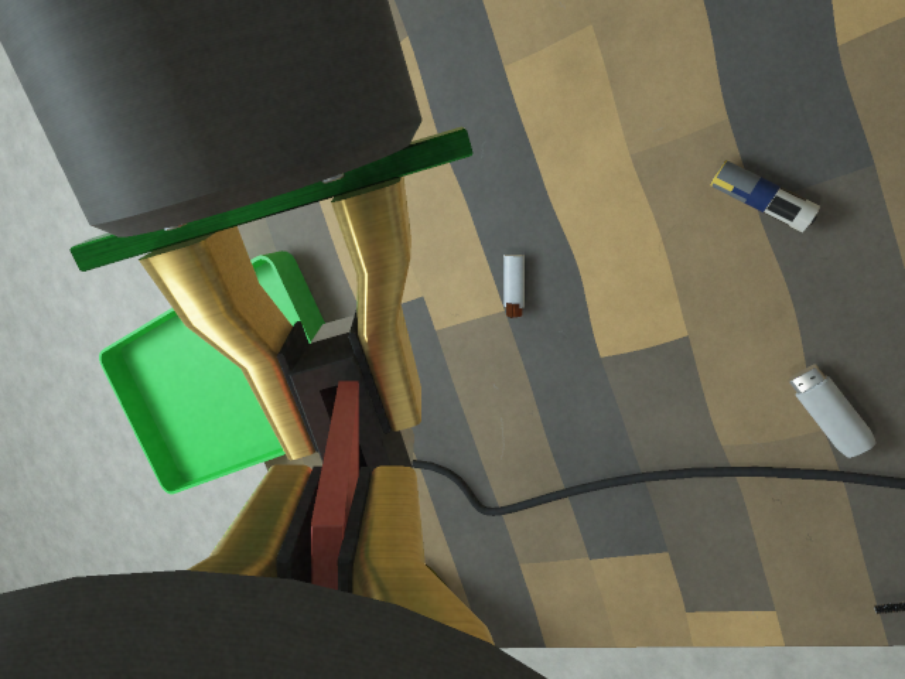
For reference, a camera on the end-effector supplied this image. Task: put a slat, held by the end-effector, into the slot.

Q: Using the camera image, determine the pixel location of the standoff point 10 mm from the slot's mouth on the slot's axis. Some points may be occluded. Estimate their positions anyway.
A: (344, 466)
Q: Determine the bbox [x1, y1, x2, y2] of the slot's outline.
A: [319, 384, 380, 507]
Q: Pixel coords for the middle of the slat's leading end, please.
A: (349, 445)
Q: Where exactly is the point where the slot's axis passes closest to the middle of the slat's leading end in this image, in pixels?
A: (349, 452)
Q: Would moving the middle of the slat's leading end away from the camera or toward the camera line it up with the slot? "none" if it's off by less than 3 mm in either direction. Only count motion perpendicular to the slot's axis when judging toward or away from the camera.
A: none
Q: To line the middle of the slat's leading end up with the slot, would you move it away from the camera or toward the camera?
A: away
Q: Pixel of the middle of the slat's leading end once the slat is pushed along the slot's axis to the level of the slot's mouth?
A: (350, 440)
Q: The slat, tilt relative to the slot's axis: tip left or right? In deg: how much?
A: 4 deg left
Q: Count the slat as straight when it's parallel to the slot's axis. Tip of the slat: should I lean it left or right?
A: Right.
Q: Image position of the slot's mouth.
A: (350, 447)
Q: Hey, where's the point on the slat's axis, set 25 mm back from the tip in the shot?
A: (343, 495)
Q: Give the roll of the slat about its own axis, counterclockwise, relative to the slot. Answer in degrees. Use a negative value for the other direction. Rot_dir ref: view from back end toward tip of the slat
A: -18
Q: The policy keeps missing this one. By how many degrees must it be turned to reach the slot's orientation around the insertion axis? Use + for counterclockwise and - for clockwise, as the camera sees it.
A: 18°
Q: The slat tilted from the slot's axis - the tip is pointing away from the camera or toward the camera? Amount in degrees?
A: 3 deg away
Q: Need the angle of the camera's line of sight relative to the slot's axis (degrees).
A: 26
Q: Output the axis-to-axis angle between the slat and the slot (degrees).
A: 5
